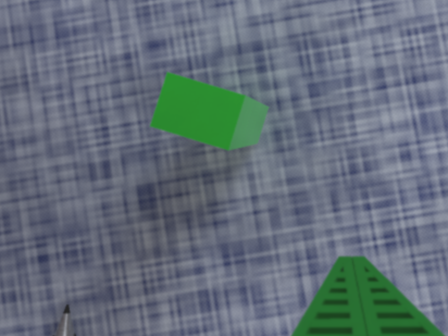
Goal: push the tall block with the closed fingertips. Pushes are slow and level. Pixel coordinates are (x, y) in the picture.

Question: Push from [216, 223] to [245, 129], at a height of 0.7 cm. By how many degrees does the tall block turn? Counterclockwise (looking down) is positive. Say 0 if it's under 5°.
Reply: 25

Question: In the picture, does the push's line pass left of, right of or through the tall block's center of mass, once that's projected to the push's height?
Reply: Right of it

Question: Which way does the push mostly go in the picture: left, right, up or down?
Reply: up
